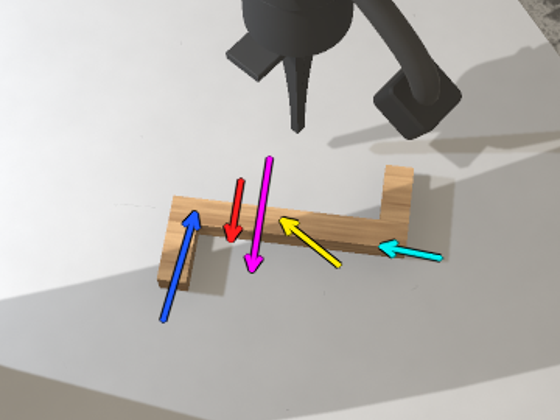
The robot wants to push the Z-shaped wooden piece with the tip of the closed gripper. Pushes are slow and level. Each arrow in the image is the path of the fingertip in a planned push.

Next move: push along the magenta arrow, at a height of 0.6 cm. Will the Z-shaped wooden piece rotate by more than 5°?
Yes.
